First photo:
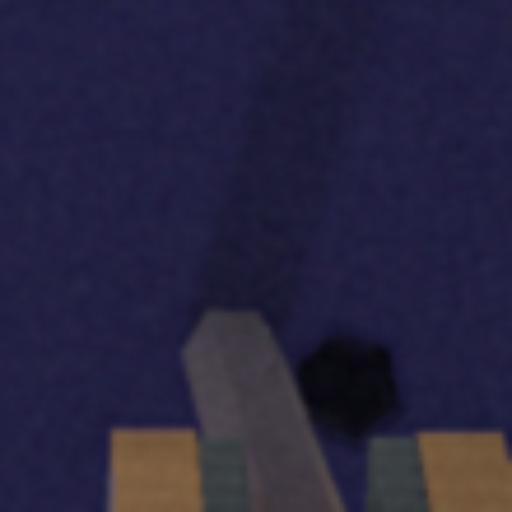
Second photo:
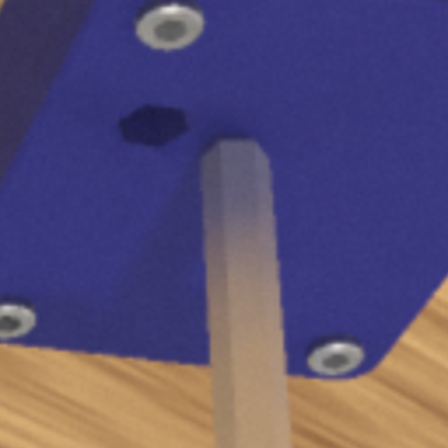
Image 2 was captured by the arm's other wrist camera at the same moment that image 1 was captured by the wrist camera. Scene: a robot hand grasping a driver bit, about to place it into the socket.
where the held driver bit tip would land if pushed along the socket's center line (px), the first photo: (232, 349)
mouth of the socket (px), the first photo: (347, 385)
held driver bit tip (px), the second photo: (234, 157)
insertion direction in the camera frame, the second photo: [-0.07, -0.79, 0.62]
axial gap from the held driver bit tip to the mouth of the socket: 2 mm
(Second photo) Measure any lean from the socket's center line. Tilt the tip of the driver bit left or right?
Left
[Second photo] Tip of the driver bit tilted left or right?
Right
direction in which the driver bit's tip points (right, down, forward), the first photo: [0.02, -0.03, 1.00]
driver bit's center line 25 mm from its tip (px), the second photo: (251, 422)
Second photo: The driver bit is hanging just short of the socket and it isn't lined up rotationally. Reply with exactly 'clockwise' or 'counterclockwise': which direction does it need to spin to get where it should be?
clockwise
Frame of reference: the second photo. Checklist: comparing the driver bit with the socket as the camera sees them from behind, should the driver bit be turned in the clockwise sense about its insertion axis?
Yes
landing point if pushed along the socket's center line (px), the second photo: (232, 140)
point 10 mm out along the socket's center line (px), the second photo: (168, 239)
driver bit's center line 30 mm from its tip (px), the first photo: (276, 488)
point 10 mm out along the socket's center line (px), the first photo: (350, 405)
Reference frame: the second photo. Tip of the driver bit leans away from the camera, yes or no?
Yes
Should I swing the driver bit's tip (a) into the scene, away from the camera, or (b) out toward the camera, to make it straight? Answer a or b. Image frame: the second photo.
b
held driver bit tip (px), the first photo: (231, 352)
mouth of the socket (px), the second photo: (154, 132)
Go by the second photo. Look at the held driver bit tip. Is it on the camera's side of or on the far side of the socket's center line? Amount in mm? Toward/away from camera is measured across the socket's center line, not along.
far side, 3 mm
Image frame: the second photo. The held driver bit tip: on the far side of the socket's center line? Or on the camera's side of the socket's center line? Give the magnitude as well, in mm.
far side, 3 mm
